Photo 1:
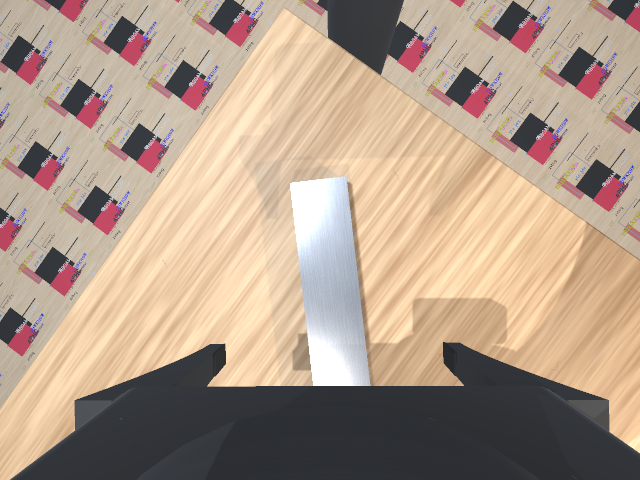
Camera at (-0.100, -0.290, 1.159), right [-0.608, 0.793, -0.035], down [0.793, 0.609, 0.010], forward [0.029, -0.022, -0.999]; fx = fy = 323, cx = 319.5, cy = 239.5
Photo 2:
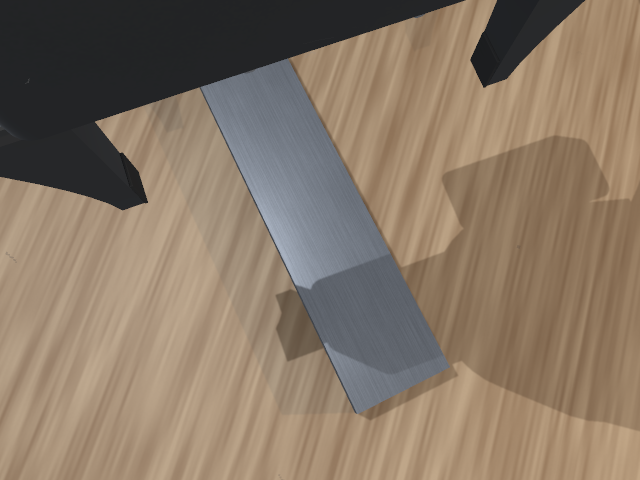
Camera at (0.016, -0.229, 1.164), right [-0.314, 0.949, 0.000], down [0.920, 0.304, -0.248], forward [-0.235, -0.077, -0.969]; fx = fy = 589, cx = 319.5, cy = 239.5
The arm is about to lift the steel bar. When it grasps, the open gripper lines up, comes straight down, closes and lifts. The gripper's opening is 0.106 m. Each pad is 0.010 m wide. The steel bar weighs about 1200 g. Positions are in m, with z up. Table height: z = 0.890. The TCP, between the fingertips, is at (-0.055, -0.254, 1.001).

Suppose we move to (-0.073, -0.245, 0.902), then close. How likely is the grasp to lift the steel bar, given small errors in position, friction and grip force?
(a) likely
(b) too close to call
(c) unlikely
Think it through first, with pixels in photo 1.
Open fingertips: (289, 298) and (422, 296)
Their height above the table: 0.012 m
Way in: clear.
The fingers overlap it by 0.007 m from their tips.
Width at the pads: 0.044 m
Once gripped, the pads press on it head-on.
Weight: about 1200 g
Center of mass: (331, 296), 0.001 m horizontally from the middle of where it's gripped
The pads can hold that.
Answer: a

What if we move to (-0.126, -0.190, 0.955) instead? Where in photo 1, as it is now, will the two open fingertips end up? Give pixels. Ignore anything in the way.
(398, 301) and (571, 299)

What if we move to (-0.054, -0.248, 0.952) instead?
(256, 333) and (422, 332)

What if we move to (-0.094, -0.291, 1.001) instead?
(214, 247) and (431, 243)

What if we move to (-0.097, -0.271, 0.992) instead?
(253, 264) and (460, 261)

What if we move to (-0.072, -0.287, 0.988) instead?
(204, 281) and (404, 279)

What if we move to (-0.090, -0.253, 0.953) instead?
(285, 285) and (452, 283)

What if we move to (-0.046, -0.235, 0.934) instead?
(270, 346) and (422, 345)

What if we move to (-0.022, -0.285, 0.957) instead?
(180, 339) and (346, 338)
